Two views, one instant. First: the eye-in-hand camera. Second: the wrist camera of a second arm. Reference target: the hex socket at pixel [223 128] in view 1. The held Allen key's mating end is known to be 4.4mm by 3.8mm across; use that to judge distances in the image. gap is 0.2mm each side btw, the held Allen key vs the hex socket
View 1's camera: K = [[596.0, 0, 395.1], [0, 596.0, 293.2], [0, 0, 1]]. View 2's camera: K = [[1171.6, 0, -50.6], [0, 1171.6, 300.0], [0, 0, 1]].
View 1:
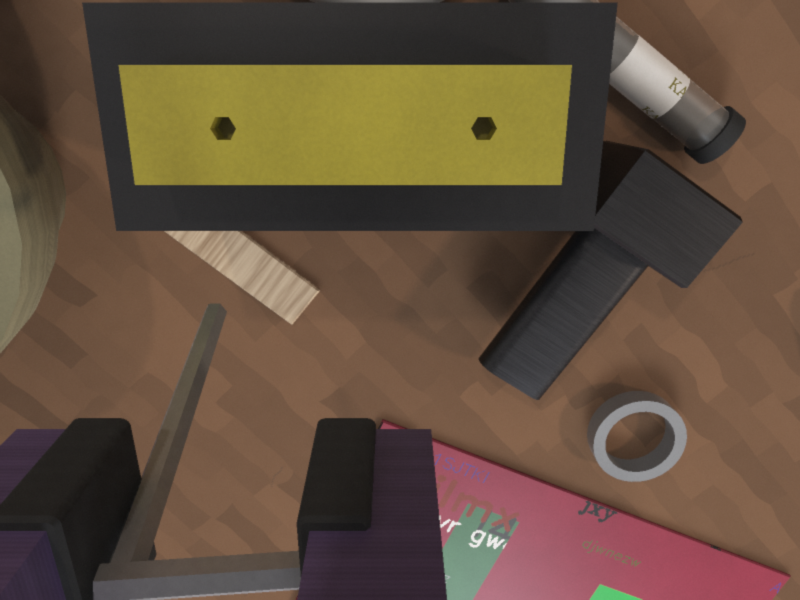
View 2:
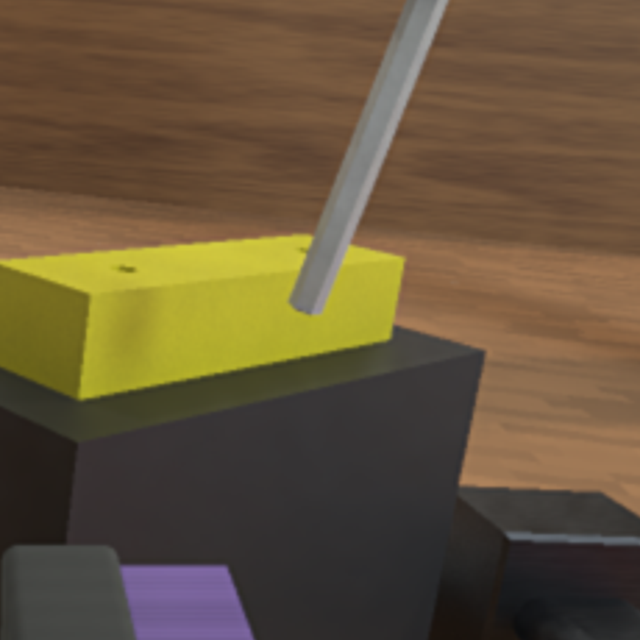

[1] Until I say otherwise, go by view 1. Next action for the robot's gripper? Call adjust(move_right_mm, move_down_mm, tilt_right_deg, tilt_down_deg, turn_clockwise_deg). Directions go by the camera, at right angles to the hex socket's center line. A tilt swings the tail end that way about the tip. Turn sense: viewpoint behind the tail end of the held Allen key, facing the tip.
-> adjust(3.8, -35.1, -5, -11, 0)
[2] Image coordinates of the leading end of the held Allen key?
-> (216, 311)
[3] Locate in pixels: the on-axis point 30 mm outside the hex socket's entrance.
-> (163, 139)
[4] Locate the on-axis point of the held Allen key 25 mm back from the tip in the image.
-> (188, 389)
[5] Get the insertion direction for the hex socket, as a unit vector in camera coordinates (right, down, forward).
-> [0.00, -0.31, 0.95]
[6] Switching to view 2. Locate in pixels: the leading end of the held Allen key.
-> (303, 309)
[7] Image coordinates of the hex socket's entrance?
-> (123, 268)
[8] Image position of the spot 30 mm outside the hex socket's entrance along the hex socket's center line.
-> (148, 72)
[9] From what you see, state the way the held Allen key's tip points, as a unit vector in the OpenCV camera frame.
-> [-0.27, 0.91, 0.32]
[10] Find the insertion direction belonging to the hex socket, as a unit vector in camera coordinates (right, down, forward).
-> [-0.09, 0.97, 0.24]
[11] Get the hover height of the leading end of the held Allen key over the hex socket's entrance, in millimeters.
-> 2.7
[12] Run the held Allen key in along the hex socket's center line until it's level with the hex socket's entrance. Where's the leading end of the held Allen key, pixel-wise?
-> (300, 329)
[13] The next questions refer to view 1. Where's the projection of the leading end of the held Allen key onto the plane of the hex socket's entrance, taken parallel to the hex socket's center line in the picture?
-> (219, 306)
